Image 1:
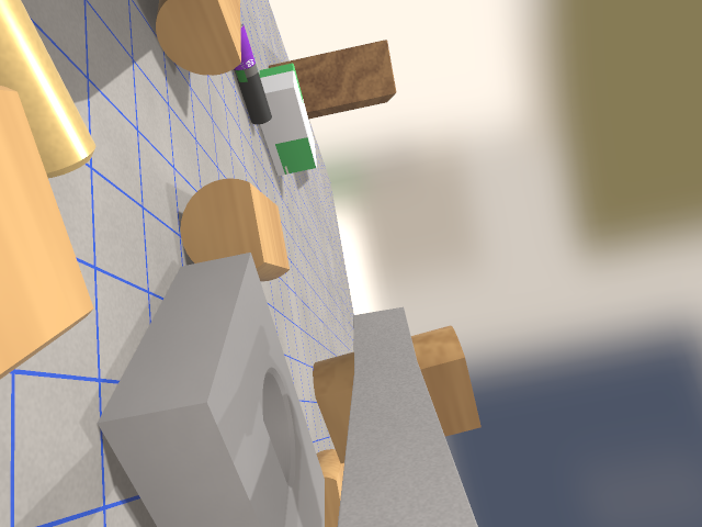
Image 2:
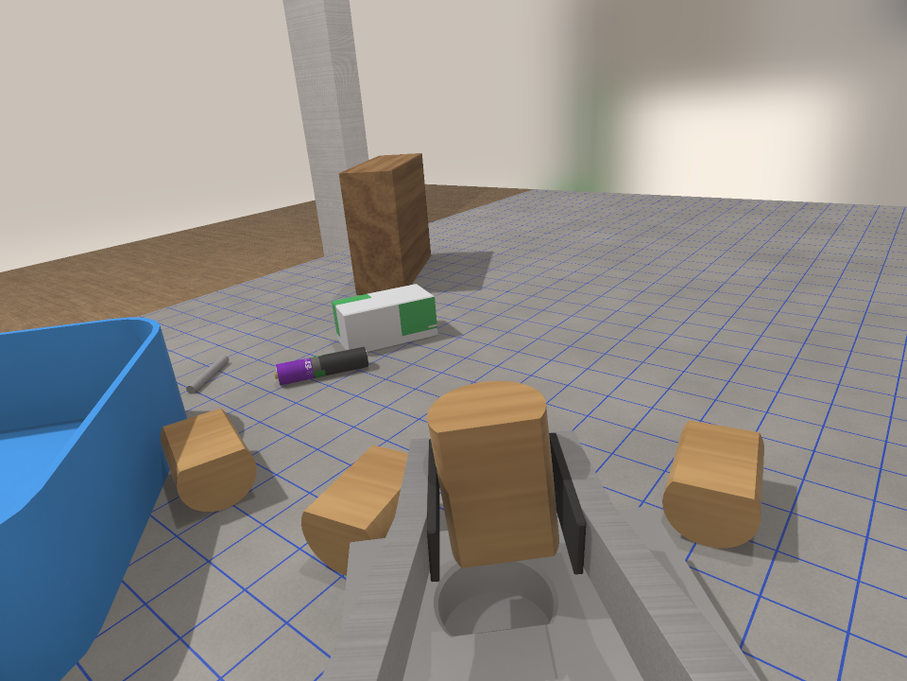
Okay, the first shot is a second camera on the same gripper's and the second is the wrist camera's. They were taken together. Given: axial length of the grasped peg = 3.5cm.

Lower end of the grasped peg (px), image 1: (328, 412)
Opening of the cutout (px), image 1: (280, 428)
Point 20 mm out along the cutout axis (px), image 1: (363, 412)
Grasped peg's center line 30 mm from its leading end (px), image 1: (445, 380)
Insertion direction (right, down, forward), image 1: [-0.98, 0.19, 0.05]
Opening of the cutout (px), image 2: (495, 597)
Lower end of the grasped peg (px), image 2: (504, 539)
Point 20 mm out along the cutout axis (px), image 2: (491, 529)
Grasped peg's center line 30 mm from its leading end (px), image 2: (488, 429)
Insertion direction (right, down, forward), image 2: [0.07, 0.92, 0.39]
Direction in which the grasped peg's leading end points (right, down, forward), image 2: [0.15, 0.92, 0.37]
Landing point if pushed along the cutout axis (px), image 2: (506, 574)
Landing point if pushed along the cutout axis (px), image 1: (286, 419)

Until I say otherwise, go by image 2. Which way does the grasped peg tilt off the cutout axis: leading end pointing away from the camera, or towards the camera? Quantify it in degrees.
Towards, 1°

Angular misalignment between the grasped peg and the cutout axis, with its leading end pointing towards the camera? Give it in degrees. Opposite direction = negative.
1

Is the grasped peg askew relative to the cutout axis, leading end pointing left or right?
Right

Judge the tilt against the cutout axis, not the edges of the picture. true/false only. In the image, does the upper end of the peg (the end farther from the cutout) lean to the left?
true

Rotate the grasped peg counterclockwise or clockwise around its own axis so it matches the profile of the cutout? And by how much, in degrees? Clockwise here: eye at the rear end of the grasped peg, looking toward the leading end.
Counterclockwise, 4°

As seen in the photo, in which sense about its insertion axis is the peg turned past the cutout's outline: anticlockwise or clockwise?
clockwise

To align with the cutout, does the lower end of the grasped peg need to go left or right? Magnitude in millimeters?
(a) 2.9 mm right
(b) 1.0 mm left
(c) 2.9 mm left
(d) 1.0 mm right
c

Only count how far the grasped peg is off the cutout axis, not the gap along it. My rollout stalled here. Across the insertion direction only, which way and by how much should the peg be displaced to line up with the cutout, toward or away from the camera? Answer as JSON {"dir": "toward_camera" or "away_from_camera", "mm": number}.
{"dir": "toward_camera", "mm": 6.9}

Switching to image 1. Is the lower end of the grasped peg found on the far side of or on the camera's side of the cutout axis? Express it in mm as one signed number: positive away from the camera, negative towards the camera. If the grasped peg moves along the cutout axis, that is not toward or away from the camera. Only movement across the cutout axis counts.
7.3

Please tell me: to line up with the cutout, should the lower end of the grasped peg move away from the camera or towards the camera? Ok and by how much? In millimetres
Towards, 7.3 mm
